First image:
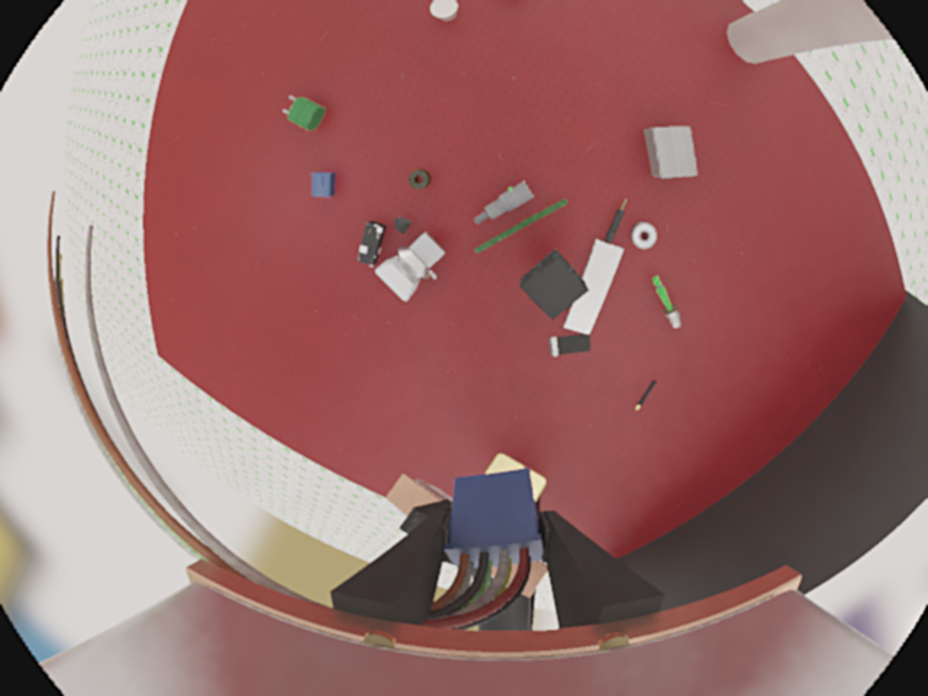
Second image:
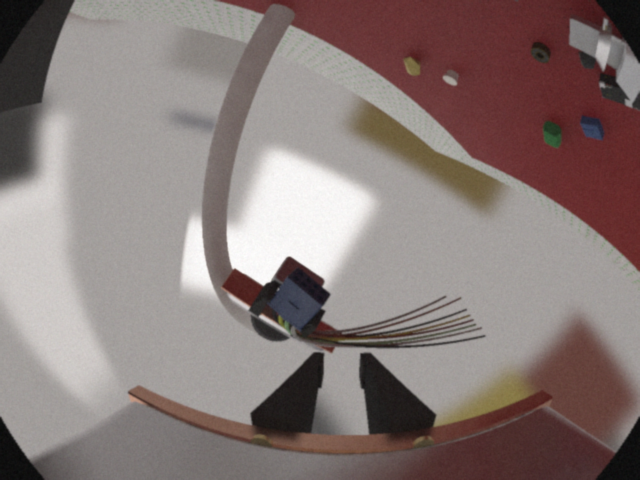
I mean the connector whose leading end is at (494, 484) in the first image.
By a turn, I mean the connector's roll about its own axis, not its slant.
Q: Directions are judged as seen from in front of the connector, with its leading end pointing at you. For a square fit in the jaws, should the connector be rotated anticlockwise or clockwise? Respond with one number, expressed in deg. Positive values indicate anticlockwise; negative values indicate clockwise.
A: 12

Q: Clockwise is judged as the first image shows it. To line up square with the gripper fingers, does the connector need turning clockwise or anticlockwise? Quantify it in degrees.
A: Clockwise, 12 degrees
